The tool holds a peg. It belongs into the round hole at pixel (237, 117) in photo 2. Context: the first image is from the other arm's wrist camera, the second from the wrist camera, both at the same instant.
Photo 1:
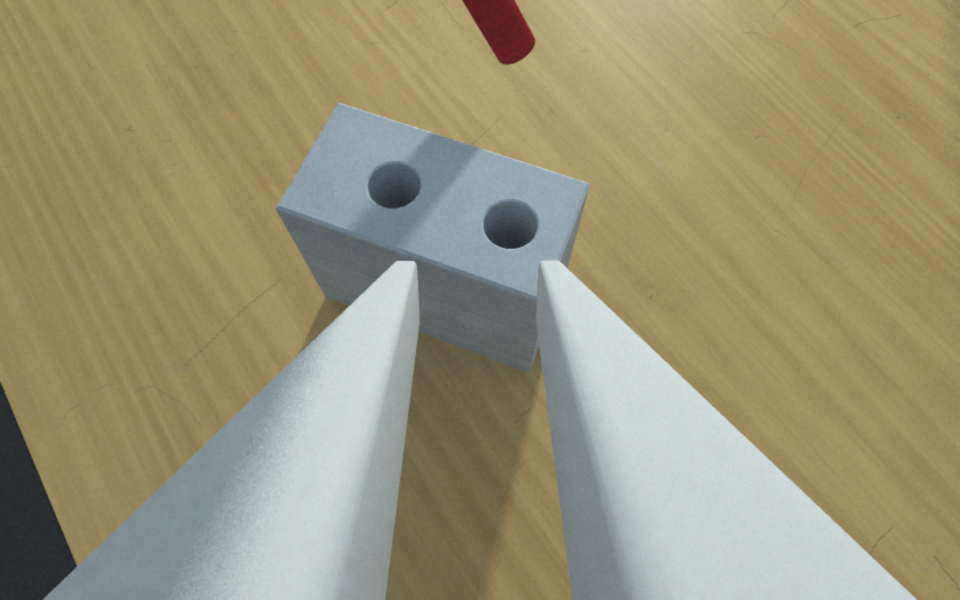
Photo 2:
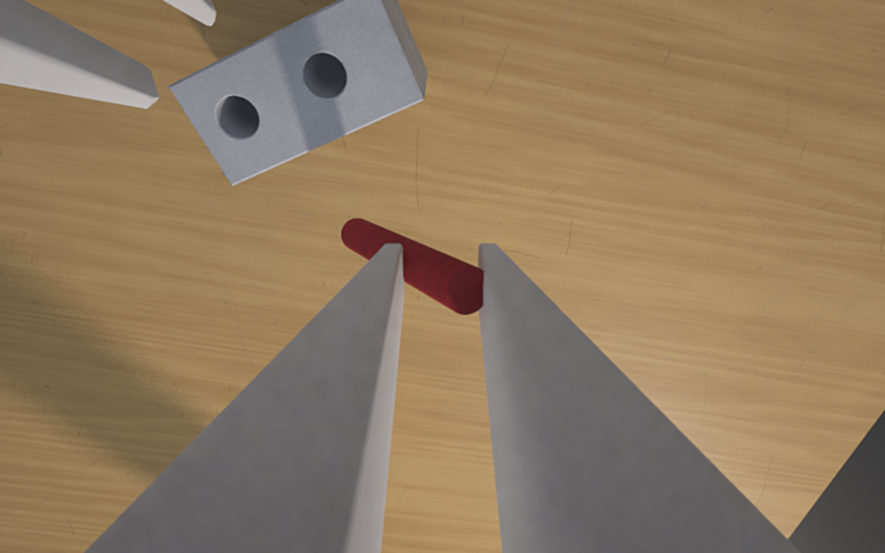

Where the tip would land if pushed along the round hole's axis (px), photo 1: (515, 57)
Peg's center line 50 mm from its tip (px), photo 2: (431, 272)
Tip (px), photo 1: (516, 49)

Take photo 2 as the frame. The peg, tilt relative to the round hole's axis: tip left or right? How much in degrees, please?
Left, 27°

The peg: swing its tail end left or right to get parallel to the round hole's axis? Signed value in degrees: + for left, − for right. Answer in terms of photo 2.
+27
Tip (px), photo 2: (356, 234)

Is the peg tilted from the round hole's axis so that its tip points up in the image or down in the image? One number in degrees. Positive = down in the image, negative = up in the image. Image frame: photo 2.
+12

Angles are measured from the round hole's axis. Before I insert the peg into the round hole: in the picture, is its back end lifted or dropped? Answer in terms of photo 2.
Lifted

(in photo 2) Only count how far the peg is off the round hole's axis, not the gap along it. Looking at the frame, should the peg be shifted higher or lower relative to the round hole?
Higher

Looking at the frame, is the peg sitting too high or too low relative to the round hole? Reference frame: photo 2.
Too low
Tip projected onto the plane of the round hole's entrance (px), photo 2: (358, 230)
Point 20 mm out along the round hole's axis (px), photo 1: (514, 168)
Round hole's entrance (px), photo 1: (510, 224)

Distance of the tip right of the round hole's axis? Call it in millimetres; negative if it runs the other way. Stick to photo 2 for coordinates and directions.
+29.6
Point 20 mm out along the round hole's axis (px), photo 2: (210, 137)
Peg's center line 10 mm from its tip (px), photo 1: (496, 14)

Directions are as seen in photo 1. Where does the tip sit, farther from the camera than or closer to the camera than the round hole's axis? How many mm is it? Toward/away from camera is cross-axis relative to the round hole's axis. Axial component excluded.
Farther, 44.2 mm

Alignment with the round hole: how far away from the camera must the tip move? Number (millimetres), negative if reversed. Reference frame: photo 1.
-44.2

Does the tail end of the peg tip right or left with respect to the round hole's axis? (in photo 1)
Left

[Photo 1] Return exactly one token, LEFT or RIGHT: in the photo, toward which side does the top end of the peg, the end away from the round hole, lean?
LEFT
